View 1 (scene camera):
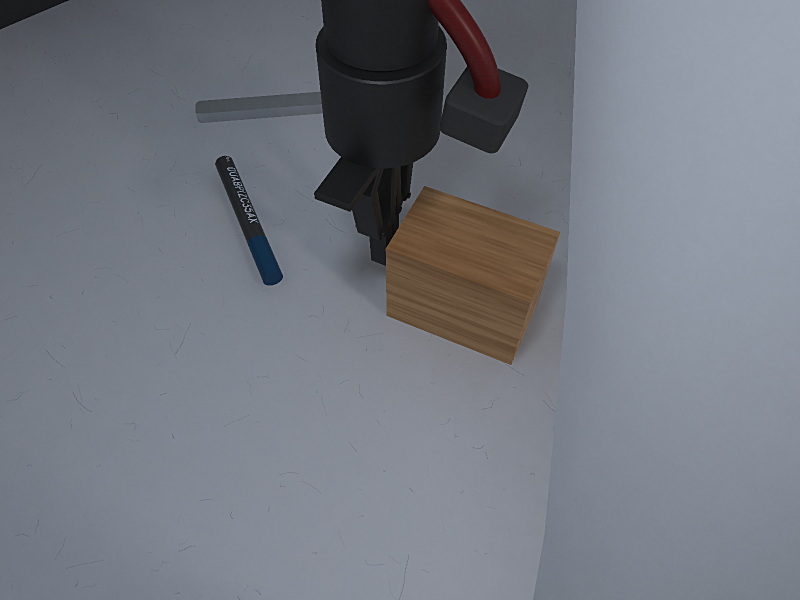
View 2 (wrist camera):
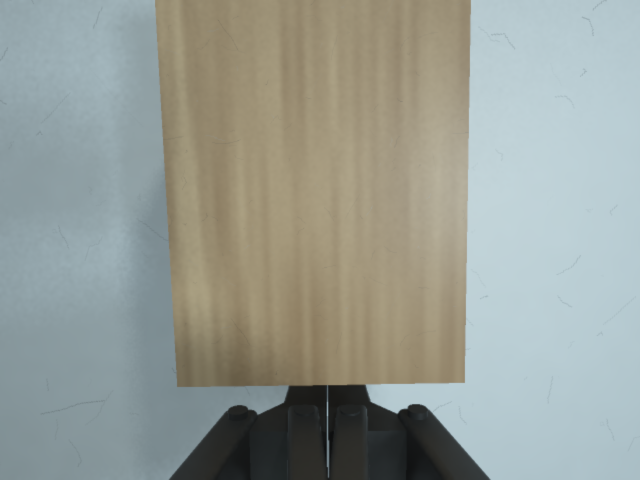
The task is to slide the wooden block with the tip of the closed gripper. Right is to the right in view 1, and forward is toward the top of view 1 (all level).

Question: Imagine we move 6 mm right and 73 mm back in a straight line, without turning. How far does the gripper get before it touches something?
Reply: About 12 mm
